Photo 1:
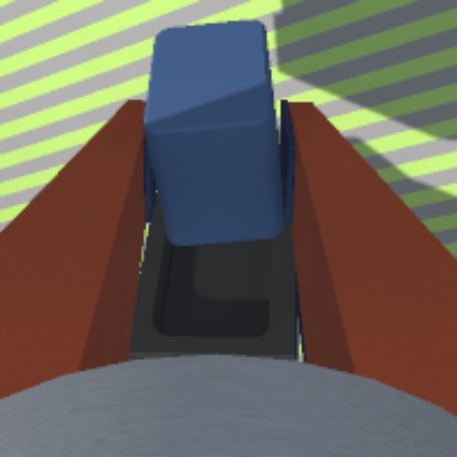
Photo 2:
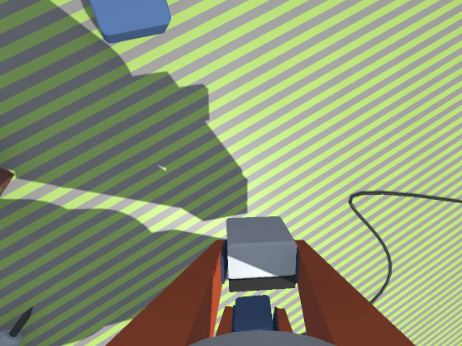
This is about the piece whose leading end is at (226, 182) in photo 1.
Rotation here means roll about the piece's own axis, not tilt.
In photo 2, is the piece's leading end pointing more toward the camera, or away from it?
toward
